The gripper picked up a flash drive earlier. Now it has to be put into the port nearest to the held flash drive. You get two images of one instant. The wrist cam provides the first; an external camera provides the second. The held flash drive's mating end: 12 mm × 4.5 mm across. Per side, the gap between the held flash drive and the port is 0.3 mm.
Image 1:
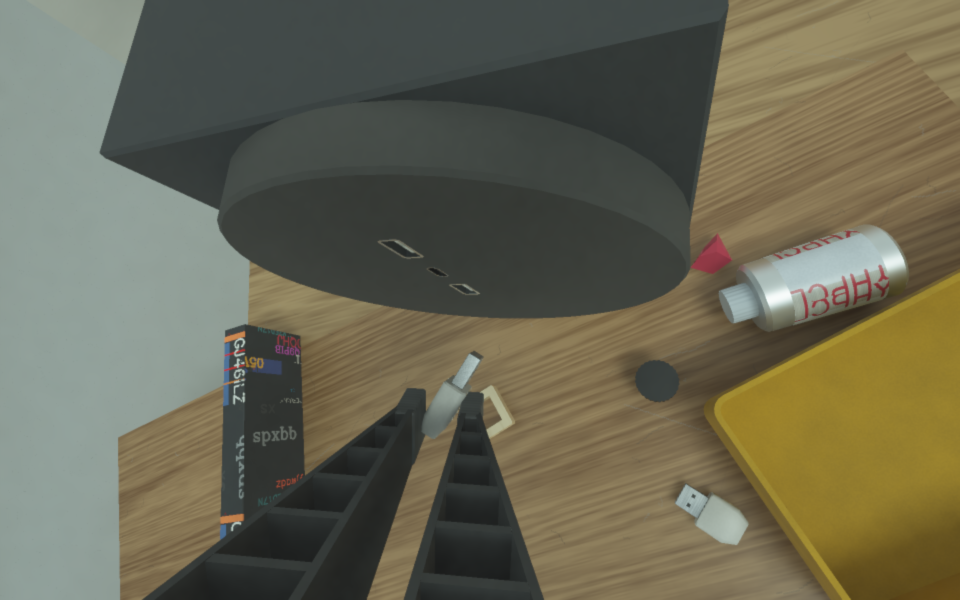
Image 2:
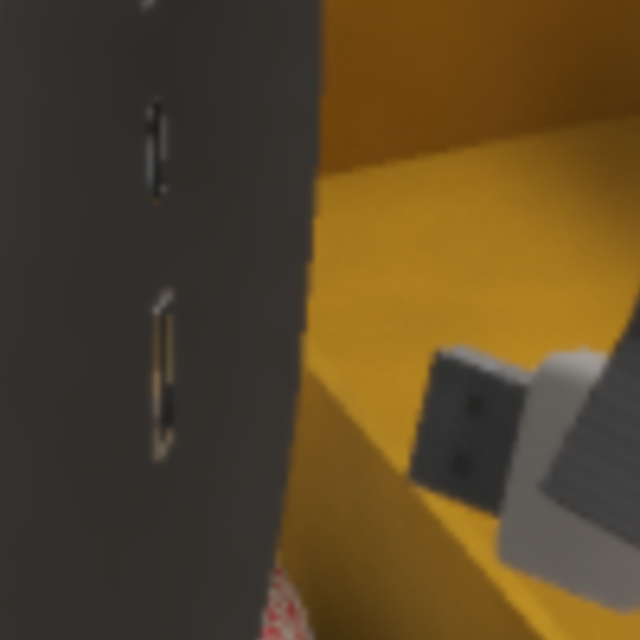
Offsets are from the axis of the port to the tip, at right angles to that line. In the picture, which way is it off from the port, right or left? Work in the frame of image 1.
right

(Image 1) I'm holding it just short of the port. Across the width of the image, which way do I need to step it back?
To the left.

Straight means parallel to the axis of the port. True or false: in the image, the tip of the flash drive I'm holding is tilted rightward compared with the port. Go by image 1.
True

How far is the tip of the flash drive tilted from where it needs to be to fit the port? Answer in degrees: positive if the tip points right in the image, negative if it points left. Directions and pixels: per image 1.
+26°

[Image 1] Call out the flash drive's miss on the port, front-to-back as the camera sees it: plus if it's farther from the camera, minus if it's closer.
+2.5 mm

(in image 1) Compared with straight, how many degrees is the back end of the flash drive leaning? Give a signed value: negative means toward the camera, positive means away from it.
+14°

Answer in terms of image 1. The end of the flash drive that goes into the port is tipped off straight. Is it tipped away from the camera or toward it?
toward
